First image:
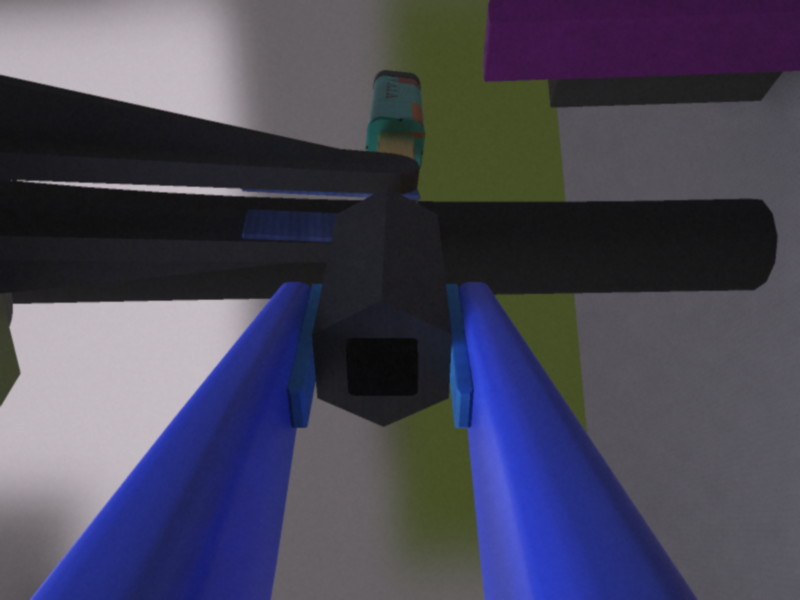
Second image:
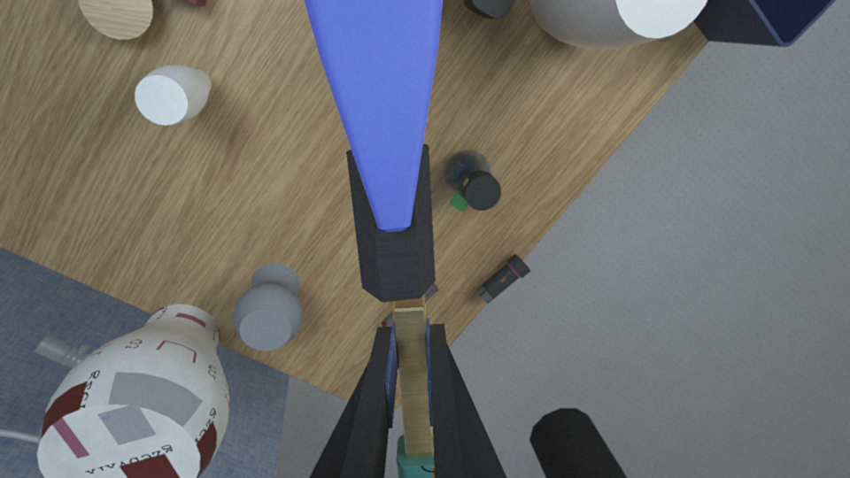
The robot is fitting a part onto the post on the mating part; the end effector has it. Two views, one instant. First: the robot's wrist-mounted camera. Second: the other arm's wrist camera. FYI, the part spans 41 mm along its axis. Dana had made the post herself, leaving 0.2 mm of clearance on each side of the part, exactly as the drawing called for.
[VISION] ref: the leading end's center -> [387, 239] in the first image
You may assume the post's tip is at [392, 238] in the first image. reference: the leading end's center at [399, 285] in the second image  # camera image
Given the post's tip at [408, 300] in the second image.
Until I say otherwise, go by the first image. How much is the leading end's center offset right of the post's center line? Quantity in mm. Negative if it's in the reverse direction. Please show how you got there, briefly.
Leading end at [387, 239], post at [392, 238]
Gap along the axis ≈ 6.1 mm
Pushed straight on, it lands at [388, 226]
Its miss has a component of 5.0 px left
Scale that way ≈ 4.99 px/mm
Offset = 5.0 / 4.99 = 1.0 mm
So: -1.0
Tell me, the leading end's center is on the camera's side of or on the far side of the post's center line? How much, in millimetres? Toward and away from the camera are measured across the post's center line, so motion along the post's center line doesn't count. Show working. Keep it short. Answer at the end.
The first image: leading end at [387, 239], post at [392, 238]
The second image: leading end at [399, 285], post at [408, 300]
Let g be the gap along the axis, d the offset away from the first image's camera, and s the offset to the right in the first image
s ≈ -1.0 mm
In the first image it looks 0.3 mm out along the axis: 0.43 g + 0.9 d + 0.01 s = 0.3
In the second image it looks 4.7 mm out along the axis: 0.87 g + 0.01 d + 0.5 s = 4.7
Solving: g = 6.0 mm, d = -2.5 mm
So: 2.5 mm to the camera's side
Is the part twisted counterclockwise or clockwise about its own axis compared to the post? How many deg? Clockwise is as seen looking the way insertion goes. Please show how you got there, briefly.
Across its leading end, its midline runs from [338, 239] to [436, 239]
Matched to the post, that would run from [338, 235] to [436, 244]
So it's rolled about 6° counterclockwise
So: 6° counterclockwise
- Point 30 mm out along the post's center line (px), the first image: [390, 318]
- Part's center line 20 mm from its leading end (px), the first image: [385, 292]
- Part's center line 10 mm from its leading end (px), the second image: [396, 254]
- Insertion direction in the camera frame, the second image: [0.05, 0.92, 0.39]
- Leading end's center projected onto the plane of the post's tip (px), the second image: [400, 303]
